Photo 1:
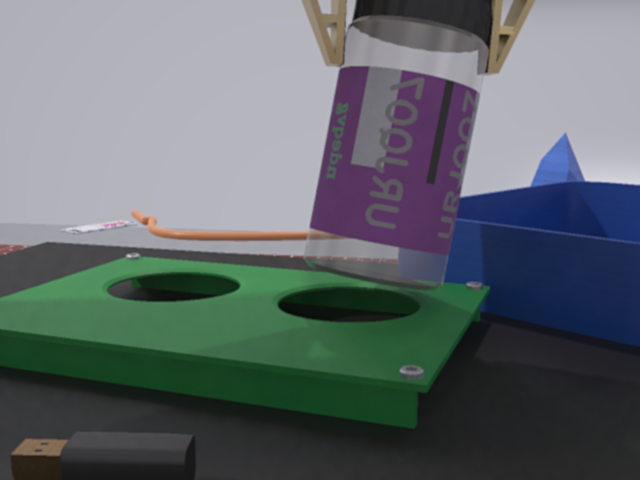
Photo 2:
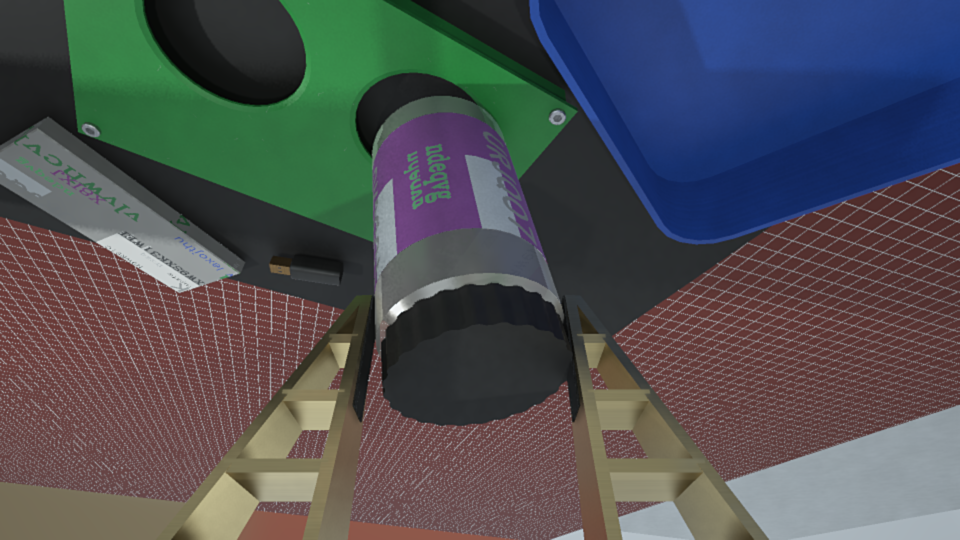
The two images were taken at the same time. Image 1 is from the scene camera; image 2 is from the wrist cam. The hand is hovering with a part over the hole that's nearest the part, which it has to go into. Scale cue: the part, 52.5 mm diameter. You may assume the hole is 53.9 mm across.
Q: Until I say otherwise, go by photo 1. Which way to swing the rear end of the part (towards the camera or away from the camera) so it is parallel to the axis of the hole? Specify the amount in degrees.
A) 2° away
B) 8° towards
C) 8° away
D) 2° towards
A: B

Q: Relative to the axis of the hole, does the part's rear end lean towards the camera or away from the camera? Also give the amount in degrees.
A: Away, 8°

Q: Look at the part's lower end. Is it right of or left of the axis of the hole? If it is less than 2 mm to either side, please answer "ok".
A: Right

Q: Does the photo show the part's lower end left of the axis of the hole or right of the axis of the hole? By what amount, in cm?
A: Right, 0.85 cm

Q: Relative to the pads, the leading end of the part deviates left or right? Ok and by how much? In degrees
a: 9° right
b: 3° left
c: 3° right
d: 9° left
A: d

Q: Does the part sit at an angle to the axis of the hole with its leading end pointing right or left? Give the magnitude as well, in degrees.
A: Left, 10°

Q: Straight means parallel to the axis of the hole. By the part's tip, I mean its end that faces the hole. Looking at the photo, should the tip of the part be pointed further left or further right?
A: It should be pointed further right.
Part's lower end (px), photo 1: (371, 276)
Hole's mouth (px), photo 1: (348, 300)
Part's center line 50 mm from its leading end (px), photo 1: (397, 144)
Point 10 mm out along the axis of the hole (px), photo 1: (348, 274)
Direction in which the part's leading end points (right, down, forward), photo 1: [-0.19, 0.98, 0.05]
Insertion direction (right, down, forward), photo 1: [0.00, 0.98, 0.18]
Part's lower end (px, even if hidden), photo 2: (439, 155)
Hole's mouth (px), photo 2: (421, 134)
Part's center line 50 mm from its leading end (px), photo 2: (454, 241)
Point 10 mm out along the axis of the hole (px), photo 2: (418, 150)
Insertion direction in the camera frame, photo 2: [0.05, -0.80, 0.60]
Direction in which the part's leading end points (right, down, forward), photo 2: [-0.16, -0.73, 0.67]
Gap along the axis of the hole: 0.97 cm
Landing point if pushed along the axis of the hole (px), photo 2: (441, 139)
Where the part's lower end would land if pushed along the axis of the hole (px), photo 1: (371, 301)
